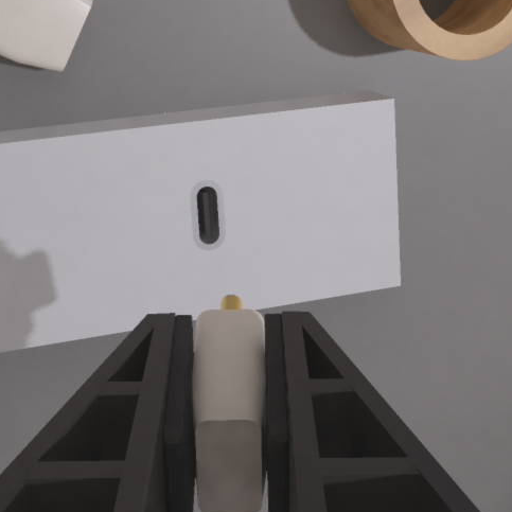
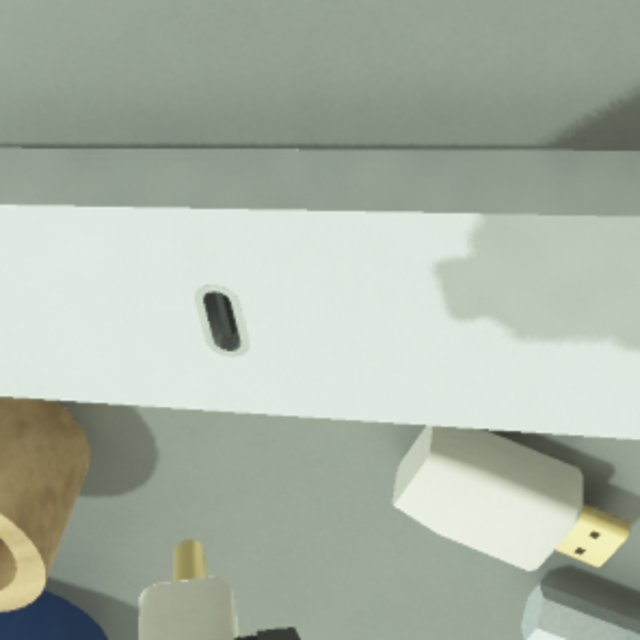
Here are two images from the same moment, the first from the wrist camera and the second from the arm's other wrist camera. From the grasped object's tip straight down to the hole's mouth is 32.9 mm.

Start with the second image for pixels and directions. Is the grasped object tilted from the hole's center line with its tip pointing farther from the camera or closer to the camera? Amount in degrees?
17° farther
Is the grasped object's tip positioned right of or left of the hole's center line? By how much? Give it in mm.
4.2 mm right
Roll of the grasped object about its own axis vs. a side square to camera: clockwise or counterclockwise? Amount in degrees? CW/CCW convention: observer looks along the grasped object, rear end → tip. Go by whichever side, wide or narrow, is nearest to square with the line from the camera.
8° counterclockwise
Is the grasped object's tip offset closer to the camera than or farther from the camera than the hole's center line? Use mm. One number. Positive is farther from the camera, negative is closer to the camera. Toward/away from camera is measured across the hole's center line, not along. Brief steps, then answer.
The second image: tip at [194, 575], hole at [222, 321]
The first image: tip at [231, 324], hole at [208, 215]
Let g be the gap along the axis, d the offset away from the second image's camera, and s the offset to the right in the second image
s ≈ 4.2 mm
In the second image it looks 20.9 mm out along the axis: 0.75 g + 0.66 d - 0.01 s = 20.9
In the first image it looks 7.1 mm across the axis (down is positive): -0.87 d + 0.49 s = 7.1
Solving: g = 33.0 mm, d = -5.8 mm
Answer: -5.8
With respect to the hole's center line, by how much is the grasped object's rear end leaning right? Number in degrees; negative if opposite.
12
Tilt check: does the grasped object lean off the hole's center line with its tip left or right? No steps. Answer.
left
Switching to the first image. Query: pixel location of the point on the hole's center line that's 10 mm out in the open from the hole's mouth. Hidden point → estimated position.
[226, 233]
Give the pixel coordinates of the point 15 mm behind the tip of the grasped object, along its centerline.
[230, 403]
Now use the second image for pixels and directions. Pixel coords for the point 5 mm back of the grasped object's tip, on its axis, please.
[195, 621]
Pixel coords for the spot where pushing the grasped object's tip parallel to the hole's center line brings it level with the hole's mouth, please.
[271, 297]
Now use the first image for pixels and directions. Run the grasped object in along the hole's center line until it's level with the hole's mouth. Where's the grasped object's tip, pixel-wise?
[170, 246]
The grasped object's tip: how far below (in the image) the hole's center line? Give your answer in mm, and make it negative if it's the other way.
4.2
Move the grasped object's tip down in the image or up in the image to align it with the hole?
up
